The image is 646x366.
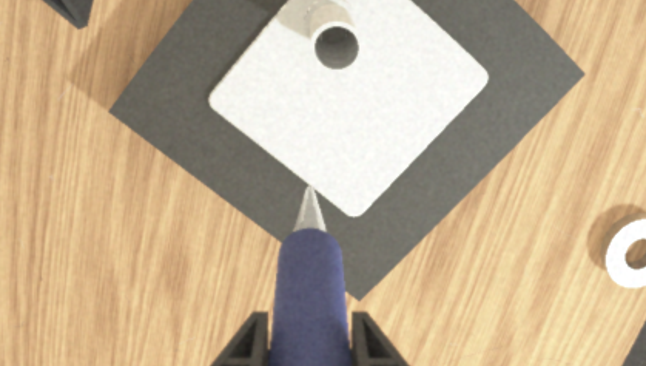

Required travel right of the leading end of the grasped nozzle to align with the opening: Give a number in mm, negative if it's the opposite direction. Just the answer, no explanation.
10.9
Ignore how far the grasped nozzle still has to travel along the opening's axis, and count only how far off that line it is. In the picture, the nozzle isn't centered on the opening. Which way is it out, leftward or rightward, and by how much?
Leftward, 10.9 mm
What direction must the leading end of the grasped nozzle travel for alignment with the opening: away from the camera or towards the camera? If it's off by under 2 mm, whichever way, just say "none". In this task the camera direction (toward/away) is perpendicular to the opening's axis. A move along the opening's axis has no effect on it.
towards
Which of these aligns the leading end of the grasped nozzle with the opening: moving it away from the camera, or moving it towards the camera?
towards
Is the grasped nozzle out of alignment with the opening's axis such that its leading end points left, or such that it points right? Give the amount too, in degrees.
0°
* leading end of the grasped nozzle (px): (309, 189)
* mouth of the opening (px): (336, 48)
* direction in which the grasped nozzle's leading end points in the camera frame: [0.00, -0.44, 0.90]
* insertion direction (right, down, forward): [0.00, -0.46, 0.89]
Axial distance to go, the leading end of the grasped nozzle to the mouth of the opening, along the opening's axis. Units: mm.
Hard to tell from nearly end-on: probably 0 to 10 mm. A side view would help.
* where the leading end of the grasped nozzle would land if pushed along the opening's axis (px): (309, 182)
